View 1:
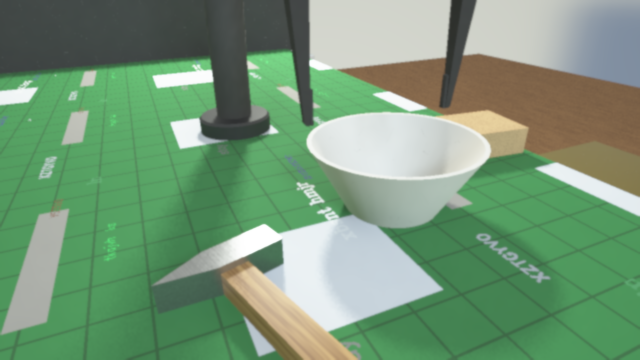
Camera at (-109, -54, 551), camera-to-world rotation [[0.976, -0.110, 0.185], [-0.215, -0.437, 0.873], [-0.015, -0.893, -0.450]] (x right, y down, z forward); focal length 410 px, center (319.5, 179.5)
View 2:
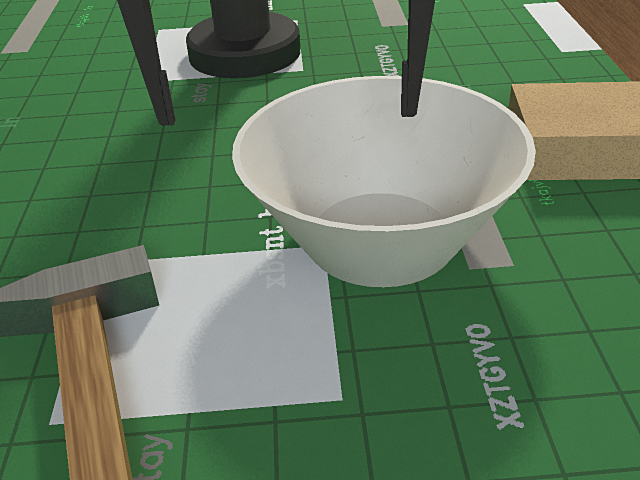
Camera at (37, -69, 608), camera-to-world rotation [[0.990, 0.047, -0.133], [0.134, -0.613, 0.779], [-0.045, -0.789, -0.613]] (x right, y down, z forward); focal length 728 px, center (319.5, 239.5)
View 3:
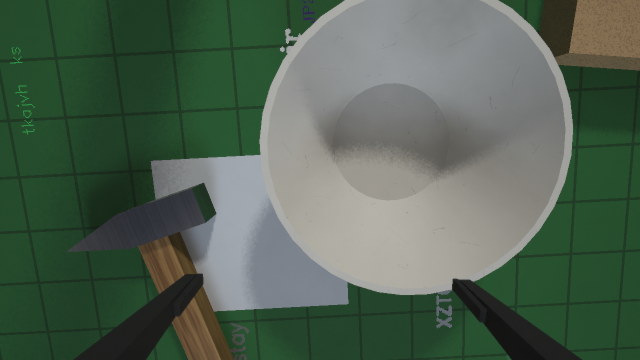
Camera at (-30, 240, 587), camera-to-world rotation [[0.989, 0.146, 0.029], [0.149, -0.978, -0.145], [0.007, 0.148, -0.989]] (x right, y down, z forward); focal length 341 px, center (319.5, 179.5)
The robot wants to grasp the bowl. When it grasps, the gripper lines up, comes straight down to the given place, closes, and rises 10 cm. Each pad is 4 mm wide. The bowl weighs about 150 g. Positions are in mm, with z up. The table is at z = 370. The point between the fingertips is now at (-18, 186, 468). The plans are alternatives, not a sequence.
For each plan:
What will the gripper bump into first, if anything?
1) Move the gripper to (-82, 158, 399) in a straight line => The bowl
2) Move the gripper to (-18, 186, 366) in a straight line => The bowl
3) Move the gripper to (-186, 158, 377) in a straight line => The hammer
